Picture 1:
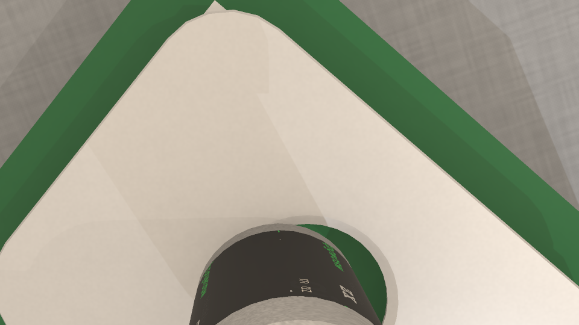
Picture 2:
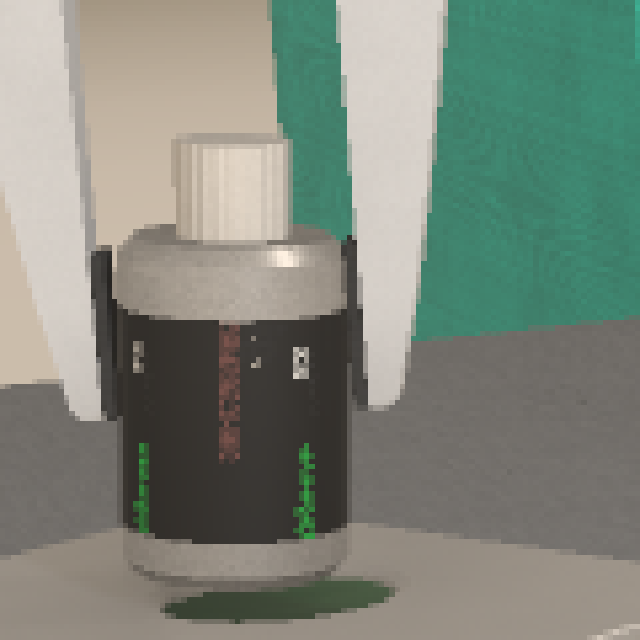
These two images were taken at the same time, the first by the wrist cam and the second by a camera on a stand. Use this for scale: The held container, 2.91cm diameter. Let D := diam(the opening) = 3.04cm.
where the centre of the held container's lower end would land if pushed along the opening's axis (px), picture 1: (277, 291)
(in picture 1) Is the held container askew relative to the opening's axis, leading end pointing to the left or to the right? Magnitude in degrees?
left, 4 degrees
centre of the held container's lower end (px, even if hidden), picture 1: (277, 297)
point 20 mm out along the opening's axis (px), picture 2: (265, 438)
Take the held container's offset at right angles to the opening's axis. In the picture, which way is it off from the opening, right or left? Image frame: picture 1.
left
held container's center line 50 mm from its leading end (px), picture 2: (232, 181)
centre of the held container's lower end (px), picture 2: (235, 569)
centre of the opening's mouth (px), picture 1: (307, 303)
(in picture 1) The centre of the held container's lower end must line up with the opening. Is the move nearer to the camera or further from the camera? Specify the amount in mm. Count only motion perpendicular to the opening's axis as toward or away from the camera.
further, 2.3 mm
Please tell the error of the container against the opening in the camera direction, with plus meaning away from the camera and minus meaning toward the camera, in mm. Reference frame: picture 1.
-2.3 mm
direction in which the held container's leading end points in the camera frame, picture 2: [-0.02, 0.96, 0.26]
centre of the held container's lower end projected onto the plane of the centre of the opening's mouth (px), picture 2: (237, 589)
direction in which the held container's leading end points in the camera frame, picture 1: [-0.08, -0.16, 0.98]
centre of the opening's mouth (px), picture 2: (278, 591)
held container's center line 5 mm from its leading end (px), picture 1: (278, 308)
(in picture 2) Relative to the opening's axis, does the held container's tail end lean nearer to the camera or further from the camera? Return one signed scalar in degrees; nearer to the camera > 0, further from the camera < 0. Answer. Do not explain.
+1
